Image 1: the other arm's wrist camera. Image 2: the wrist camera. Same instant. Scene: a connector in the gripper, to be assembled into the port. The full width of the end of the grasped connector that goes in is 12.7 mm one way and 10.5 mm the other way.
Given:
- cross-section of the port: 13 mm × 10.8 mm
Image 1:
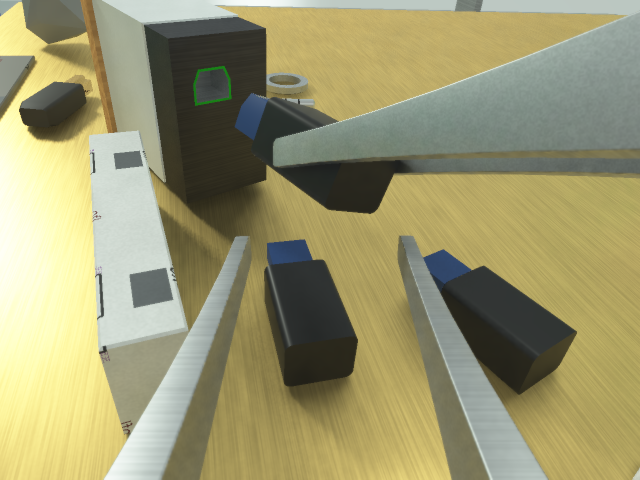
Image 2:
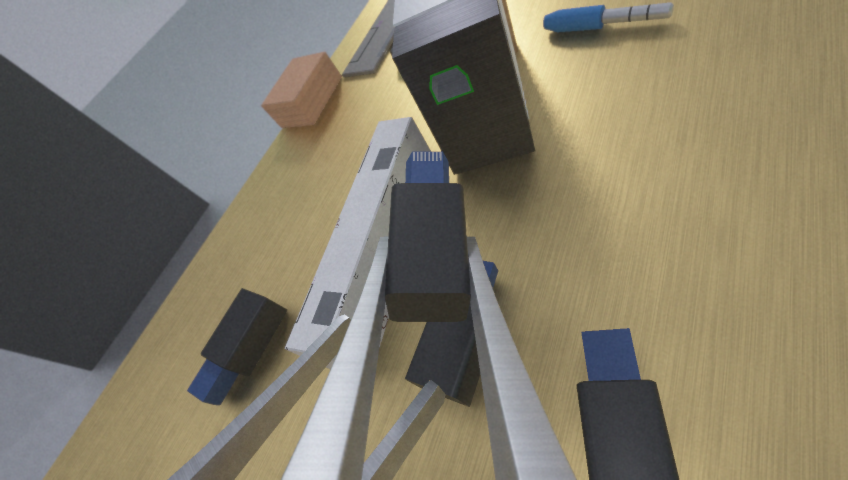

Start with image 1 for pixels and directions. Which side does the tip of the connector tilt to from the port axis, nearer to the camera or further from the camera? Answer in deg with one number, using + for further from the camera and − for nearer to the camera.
0
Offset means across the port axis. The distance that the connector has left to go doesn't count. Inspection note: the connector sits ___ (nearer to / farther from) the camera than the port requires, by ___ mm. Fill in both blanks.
Nearer to, 9 mm
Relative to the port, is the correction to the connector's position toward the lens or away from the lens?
Away from the lens
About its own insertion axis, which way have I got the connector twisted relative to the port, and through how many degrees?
Clockwise, through 23 degrees.
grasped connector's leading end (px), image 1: (257, 113)
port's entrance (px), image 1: (212, 85)
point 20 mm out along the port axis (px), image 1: (240, 103)
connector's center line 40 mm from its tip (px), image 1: (345, 169)
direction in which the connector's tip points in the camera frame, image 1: [-0.61, -0.50, 0.62]
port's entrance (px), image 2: (449, 84)
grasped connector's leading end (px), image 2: (427, 163)
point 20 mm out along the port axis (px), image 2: (451, 121)
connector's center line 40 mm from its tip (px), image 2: (427, 282)
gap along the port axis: 42 mm
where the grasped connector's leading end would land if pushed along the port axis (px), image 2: (426, 79)
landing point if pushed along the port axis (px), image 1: (193, 73)
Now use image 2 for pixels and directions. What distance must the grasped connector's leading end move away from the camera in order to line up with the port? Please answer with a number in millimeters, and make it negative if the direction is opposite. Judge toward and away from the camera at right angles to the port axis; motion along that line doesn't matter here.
3
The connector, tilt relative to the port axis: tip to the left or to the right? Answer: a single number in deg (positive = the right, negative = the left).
0
